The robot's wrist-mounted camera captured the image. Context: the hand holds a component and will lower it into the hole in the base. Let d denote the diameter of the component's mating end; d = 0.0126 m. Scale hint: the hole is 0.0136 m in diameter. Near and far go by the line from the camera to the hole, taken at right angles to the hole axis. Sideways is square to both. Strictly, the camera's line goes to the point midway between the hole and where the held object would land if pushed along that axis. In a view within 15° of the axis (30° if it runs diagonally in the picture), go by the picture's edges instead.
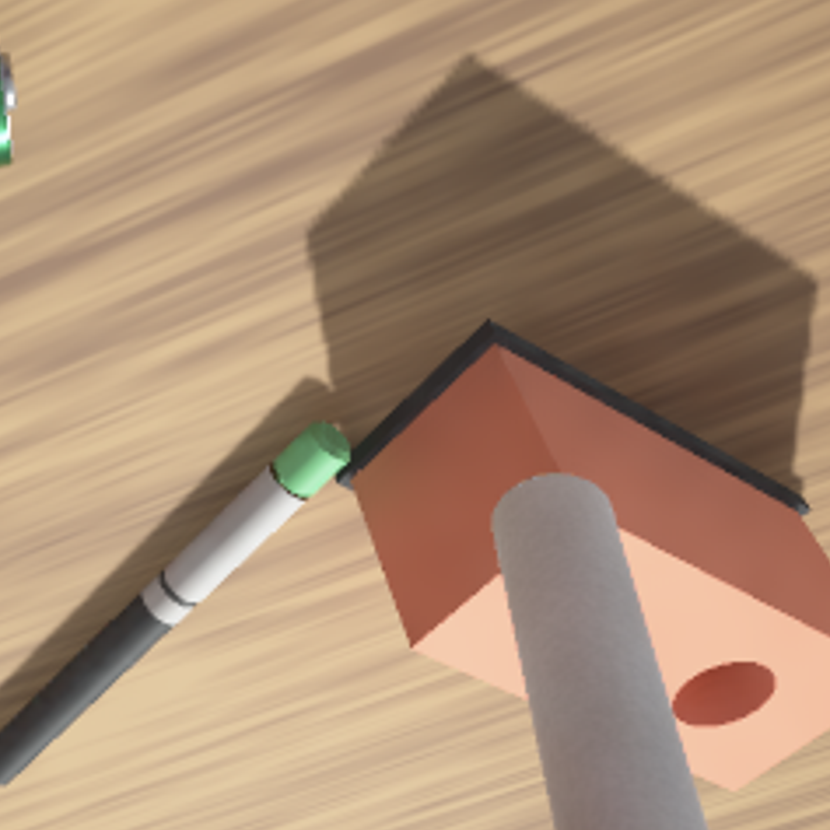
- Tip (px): (549, 513)
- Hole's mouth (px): (724, 694)
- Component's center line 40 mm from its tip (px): (621, 796)
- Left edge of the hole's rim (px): (674, 714)
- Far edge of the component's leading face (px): (567, 547)
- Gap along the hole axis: 9 mm
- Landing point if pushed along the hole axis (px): (522, 456)

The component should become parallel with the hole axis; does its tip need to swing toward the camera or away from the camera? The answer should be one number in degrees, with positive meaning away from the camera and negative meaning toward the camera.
-8

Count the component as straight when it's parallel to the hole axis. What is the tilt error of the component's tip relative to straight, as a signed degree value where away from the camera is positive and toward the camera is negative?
+8°

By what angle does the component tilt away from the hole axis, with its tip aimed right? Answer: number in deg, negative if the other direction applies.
+7

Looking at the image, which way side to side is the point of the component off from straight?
Right

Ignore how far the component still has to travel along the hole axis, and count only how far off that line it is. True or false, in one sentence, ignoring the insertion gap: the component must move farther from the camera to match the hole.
True, it must move farther from the camera.
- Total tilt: 11°
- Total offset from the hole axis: 59 mm
